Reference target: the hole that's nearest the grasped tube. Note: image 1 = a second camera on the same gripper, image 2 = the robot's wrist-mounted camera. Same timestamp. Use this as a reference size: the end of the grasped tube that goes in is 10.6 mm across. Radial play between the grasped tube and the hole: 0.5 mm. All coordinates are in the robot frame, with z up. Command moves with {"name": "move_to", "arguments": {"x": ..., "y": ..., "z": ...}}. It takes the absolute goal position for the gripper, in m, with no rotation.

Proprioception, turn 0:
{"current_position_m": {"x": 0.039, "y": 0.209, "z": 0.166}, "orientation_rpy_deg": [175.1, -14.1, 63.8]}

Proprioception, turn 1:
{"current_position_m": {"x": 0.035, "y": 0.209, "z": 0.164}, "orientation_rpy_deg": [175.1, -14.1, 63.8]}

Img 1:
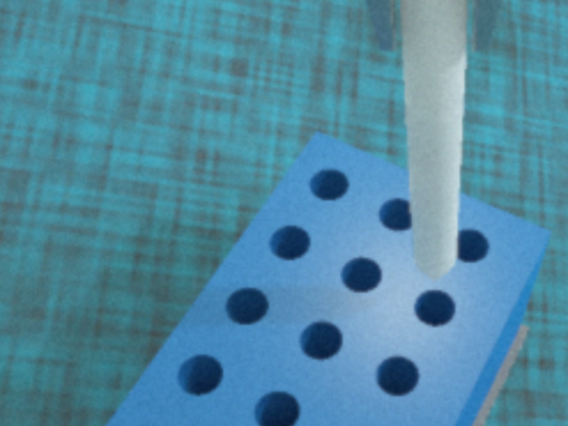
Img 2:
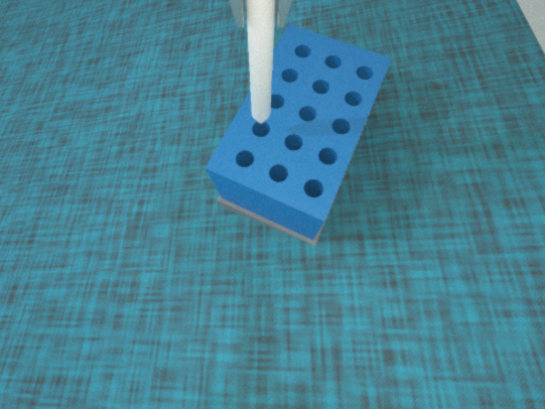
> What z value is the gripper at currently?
0.164

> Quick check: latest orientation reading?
[175.1, -14.1, 63.8]

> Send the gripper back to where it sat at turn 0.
{"name": "move_to", "arguments": {"x": 0.039, "y": 0.209, "z": 0.166}}
